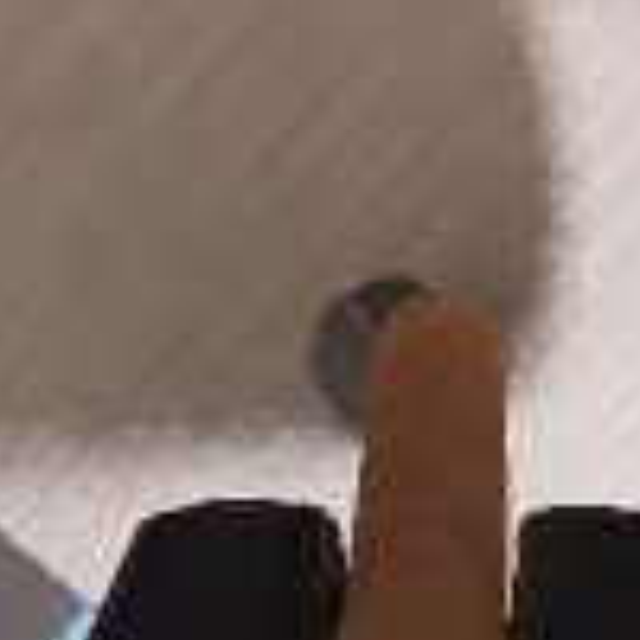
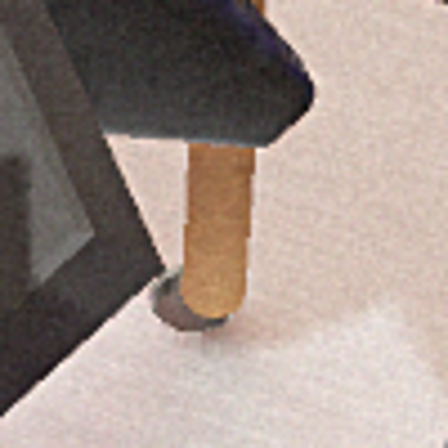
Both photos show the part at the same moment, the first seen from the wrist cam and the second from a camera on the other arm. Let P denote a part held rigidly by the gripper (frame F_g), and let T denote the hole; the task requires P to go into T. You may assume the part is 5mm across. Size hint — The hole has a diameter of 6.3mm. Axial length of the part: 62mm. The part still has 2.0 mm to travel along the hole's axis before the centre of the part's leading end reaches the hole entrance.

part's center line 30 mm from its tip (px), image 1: [425, 613]
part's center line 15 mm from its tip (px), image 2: [220, 177]
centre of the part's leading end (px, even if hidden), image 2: [213, 296]
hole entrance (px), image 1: [394, 361]
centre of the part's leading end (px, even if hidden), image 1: [439, 351]
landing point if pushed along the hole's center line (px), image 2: [213, 312]
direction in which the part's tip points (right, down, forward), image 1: [-0.07, -0.37, 0.93]

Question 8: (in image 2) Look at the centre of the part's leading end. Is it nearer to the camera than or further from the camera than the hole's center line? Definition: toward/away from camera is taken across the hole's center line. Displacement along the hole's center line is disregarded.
nearer

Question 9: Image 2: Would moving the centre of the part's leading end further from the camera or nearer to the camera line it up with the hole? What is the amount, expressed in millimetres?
further, 1.4 mm
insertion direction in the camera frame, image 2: [-0.07, 0.63, 0.77]
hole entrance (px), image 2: [193, 297]
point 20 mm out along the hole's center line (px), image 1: [349, 517]
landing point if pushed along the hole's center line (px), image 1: [443, 338]

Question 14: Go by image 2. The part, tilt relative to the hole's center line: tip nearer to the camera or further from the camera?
further
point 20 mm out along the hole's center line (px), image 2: [198, 128]

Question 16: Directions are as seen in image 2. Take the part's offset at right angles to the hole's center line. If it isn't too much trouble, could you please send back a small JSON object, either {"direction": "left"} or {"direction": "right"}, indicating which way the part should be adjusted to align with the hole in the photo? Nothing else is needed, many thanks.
{"direction": "left"}

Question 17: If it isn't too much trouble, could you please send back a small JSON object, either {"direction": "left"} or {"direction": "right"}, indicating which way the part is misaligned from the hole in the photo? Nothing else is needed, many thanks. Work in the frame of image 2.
{"direction": "right"}

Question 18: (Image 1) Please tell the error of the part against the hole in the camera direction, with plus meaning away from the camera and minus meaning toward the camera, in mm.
-1.4 mm

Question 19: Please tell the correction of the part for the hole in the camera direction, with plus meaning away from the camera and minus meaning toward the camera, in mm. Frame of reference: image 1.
+1.4 mm

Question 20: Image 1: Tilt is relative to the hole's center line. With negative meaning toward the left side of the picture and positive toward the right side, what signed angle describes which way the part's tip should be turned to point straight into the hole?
+2.7°

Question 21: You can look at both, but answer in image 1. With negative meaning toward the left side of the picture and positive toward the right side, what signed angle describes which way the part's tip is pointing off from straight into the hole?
-2.7°
